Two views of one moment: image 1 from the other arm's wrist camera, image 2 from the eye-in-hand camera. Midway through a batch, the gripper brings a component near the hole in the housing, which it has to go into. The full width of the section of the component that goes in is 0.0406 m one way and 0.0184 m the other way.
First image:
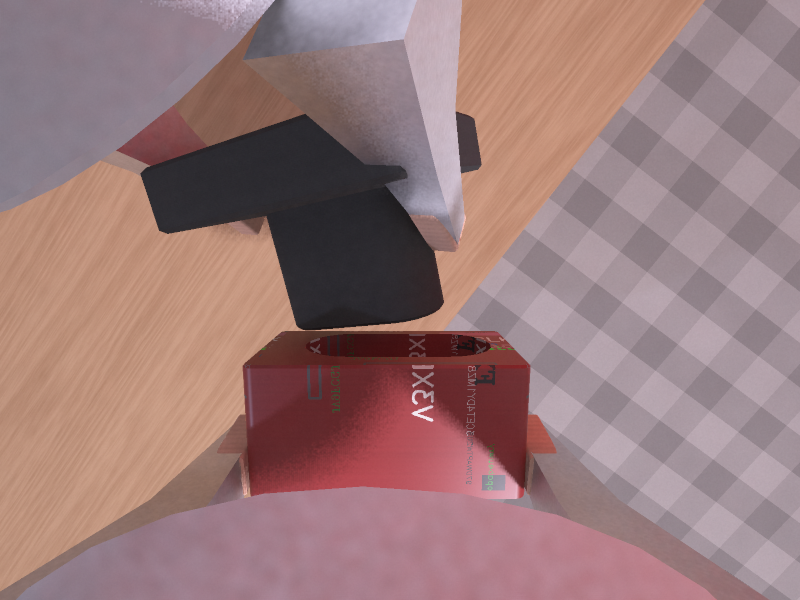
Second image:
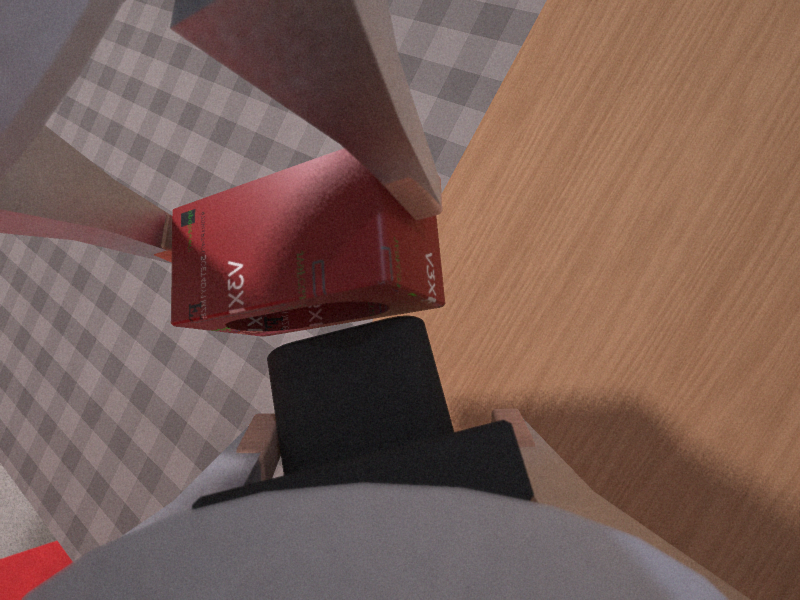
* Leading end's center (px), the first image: [368, 316]
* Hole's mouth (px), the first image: [398, 344]
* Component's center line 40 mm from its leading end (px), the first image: [330, 154]
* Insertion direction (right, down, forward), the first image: [0.00, 0.99, 0.17]
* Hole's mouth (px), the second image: [305, 318]
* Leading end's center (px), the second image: [346, 338]
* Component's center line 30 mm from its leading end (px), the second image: [371, 459]
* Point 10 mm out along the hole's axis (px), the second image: [307, 357]
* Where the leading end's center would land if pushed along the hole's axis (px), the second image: [345, 316]
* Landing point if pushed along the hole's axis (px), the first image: [368, 338]
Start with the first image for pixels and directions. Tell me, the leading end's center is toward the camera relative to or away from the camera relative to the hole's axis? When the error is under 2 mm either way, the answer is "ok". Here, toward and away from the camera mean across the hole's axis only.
Away
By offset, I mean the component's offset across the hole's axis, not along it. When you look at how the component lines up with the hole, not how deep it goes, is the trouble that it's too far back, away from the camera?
Yes
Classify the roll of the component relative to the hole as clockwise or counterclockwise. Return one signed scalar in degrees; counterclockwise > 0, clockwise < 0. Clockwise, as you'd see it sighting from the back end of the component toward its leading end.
-23
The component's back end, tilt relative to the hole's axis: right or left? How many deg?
Left, 12°
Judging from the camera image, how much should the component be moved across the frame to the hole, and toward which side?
7 mm toward the right
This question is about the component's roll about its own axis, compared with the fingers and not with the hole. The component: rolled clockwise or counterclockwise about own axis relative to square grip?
Counterclockwise
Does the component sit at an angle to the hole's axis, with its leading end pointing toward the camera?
No
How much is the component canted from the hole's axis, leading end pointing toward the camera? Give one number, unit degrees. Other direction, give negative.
-4
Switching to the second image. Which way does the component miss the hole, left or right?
right
